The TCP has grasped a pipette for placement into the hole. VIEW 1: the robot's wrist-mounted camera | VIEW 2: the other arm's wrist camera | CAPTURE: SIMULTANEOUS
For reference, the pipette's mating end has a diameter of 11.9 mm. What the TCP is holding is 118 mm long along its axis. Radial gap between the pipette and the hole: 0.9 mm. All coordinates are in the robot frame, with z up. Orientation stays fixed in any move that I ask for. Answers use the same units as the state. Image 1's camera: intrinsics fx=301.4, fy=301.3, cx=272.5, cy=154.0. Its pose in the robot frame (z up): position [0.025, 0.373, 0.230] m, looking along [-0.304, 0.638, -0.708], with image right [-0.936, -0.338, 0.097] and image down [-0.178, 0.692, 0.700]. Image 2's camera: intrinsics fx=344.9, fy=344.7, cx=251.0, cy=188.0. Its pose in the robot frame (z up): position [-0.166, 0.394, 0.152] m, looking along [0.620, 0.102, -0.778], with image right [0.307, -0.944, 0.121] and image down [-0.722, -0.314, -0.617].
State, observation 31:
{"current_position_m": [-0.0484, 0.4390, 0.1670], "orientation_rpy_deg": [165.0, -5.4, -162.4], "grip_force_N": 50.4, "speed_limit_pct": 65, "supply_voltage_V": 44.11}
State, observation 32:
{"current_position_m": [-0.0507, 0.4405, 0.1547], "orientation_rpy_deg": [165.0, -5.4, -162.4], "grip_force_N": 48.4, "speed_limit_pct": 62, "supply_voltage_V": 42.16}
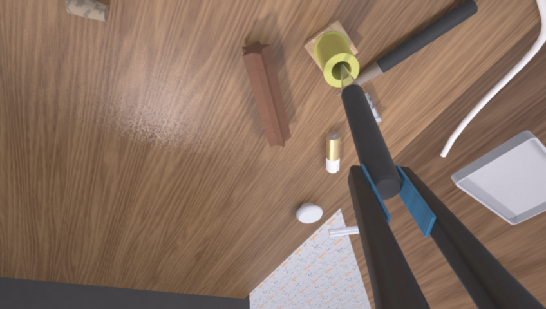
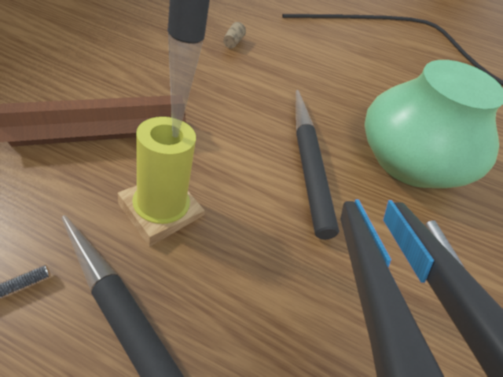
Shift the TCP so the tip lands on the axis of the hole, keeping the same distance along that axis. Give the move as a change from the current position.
[-0.0010, 0.0033, 0.0004]
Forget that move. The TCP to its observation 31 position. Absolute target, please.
[-0.0484, 0.4390, 0.1670]
